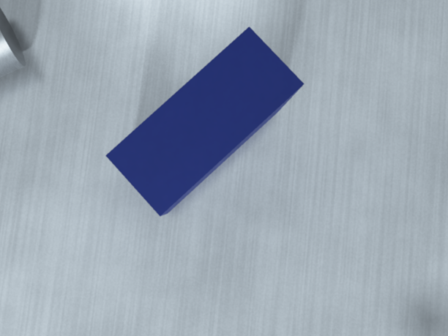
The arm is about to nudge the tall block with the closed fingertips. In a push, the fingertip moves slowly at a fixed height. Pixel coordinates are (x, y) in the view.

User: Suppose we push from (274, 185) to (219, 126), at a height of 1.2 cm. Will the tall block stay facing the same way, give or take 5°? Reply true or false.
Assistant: false
